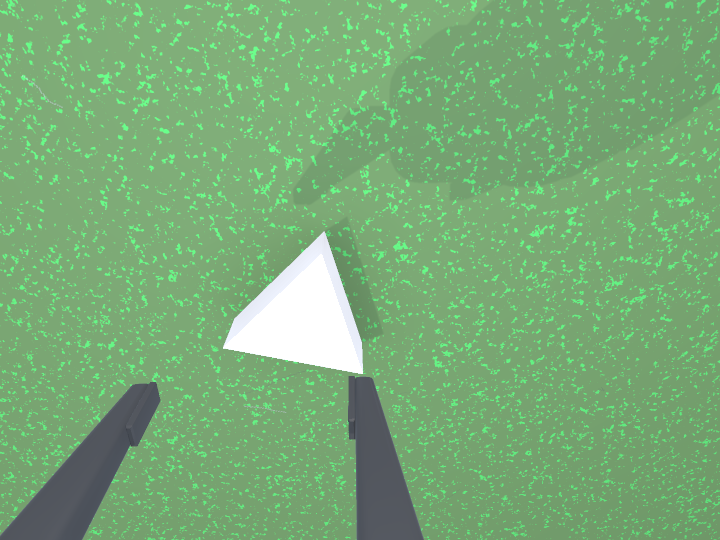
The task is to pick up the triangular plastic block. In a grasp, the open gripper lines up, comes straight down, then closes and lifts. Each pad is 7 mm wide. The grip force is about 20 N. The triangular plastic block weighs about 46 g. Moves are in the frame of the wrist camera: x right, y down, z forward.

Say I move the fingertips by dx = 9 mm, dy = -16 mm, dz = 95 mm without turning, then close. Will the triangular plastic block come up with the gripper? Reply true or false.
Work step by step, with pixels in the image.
Open fingertips: (253, 311) and (371, 308)
Their height above the table: 10 mm
Way in: a finger hits the triangular plastic block at (246, 325).
Answer: false

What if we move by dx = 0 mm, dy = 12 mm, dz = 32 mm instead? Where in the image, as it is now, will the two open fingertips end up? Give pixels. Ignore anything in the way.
(193, 403) and (350, 398)

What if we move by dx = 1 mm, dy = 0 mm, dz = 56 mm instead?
(214, 359) and (354, 354)
